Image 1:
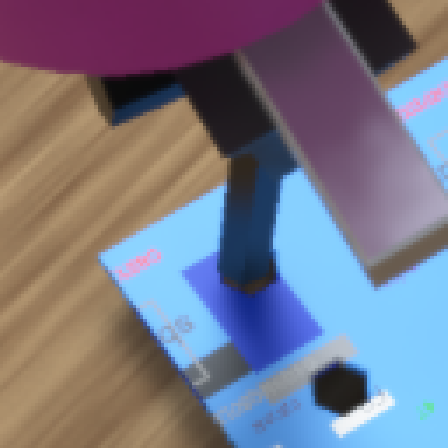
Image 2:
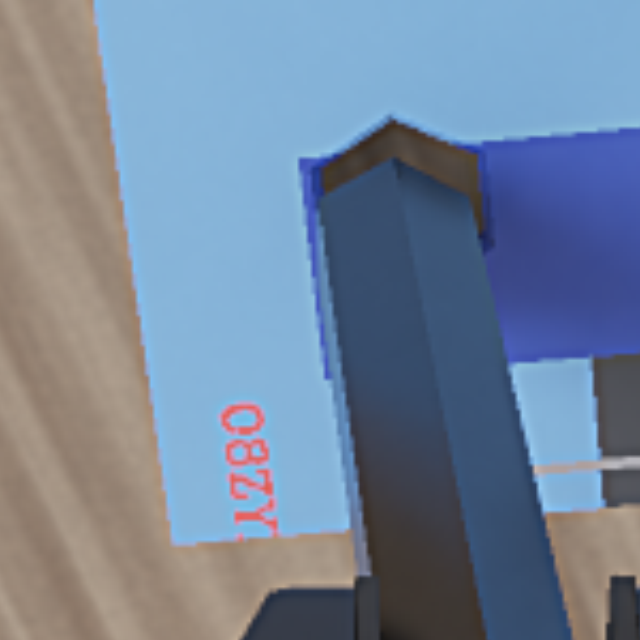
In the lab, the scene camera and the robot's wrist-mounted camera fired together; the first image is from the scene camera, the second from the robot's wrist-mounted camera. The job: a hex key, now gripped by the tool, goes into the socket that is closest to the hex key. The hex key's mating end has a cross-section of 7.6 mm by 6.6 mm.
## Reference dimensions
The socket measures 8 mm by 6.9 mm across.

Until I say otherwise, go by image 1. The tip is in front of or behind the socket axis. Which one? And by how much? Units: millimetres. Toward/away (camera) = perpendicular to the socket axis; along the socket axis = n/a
0.0 mm

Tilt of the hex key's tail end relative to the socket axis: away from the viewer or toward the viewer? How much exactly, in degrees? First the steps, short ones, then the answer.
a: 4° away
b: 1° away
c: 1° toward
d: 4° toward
If it were straight, the hex key would be seen about 30° from end-on
It's seen about 26° from end-on
Its tail end leans 30 - 26 = 4° toward the viewer, so its tip points away from the viewer
Answer: d

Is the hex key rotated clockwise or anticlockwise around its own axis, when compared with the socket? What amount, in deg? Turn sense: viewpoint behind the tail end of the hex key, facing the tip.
clockwise, 6°

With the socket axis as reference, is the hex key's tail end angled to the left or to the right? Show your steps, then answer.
Tip at [243, 261]
20 mm back along its center line: [252, 191]
If it were straight, that would be at [245, 181]
The difference has a component of 7.6 px to the right
At about 8.1 px/mm, that's 7.6 / 8.1 = 0.9 mm
Its tail end leans asin(0.9 / 20) = 3° that way, so its tip points to the left
Answer: right

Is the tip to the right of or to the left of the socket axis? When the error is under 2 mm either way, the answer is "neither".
neither

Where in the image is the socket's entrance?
[249, 266]

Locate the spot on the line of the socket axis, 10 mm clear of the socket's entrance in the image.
[250, 227]

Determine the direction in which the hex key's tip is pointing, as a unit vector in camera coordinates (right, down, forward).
[-0.07, 0.52, 0.85]

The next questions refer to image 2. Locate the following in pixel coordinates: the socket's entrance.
[402, 208]

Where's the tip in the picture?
[392, 235]

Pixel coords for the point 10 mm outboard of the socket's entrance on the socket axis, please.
[399, 299]

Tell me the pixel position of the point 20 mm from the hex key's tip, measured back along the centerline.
[427, 430]

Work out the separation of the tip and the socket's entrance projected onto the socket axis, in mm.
1.3 mm

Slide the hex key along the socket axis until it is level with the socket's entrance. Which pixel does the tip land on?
[392, 223]

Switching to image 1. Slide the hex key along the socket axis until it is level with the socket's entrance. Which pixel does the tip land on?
[242, 266]
